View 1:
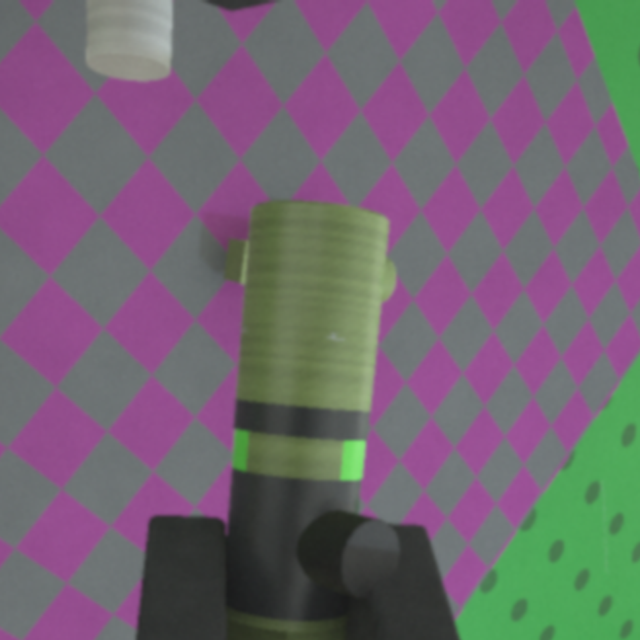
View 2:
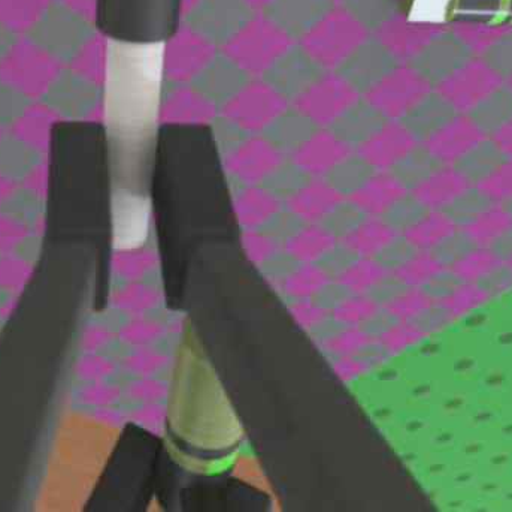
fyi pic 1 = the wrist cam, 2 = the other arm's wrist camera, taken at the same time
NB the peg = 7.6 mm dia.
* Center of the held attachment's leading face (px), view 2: (223, 334)
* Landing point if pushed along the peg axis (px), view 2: (233, 275)
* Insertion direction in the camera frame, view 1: [0.05, -0.99, -0.14]
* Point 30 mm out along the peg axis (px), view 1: (119, 395)
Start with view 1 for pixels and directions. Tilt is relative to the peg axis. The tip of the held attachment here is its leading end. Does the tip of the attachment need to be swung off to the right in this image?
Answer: No.
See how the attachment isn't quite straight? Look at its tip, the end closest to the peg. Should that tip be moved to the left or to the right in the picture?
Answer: Left
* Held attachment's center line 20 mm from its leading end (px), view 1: (301, 420)
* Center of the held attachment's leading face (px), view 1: (320, 213)
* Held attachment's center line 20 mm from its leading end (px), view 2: (204, 419)
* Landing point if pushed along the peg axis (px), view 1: (327, 87)
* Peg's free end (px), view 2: (122, 234)
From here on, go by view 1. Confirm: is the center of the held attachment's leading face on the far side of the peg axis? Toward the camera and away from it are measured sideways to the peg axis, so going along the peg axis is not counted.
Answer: Yes
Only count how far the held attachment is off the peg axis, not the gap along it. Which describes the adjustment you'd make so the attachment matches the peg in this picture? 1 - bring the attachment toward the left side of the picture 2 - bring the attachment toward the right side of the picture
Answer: 1
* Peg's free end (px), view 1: (128, 67)
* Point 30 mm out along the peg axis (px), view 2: (112, 371)
